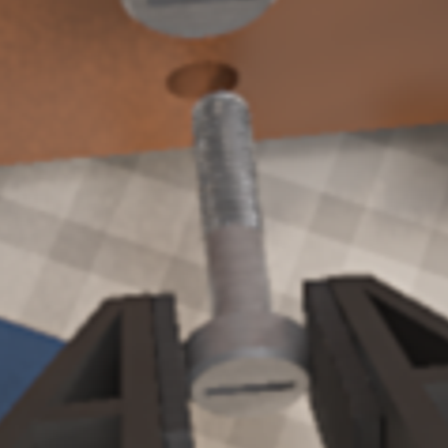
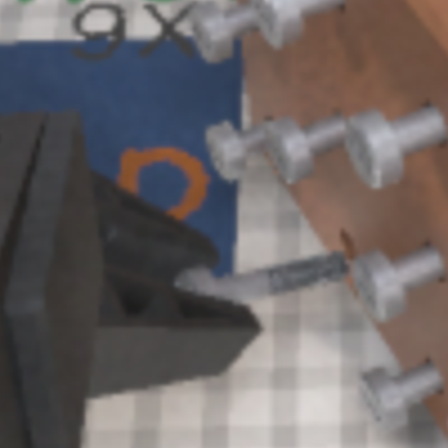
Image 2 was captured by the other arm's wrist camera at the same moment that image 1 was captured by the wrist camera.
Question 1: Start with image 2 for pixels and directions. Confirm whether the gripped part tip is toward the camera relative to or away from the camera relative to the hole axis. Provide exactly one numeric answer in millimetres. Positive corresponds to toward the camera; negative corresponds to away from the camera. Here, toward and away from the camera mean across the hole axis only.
-1
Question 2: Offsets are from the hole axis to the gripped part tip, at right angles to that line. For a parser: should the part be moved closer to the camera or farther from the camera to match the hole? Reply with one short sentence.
It should be moved closer to the camera.
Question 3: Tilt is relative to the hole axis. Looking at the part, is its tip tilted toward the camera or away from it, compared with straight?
away
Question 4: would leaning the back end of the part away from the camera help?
yes
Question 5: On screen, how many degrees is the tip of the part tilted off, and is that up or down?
8.7°, down
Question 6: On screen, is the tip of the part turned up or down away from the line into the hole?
down
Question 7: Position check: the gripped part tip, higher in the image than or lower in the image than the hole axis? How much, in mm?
Lower, 3 mm
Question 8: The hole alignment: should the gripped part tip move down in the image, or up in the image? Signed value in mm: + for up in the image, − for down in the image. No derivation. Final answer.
3
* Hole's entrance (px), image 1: (202, 81)
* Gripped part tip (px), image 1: (219, 112)
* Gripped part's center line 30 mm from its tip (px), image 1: (247, 365)
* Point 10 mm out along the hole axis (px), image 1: (212, 172)
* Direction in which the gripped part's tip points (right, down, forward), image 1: [-0.09, -0.84, 0.53]
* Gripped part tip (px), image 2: (342, 264)
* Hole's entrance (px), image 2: (349, 247)
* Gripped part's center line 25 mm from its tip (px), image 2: (223, 292)
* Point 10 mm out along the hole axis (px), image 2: (302, 267)
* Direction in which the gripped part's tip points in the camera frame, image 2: [0.86, -0.18, 0.47]
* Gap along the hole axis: 2 mm
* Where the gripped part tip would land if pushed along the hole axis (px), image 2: (353, 260)
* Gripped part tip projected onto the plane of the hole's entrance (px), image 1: (217, 91)
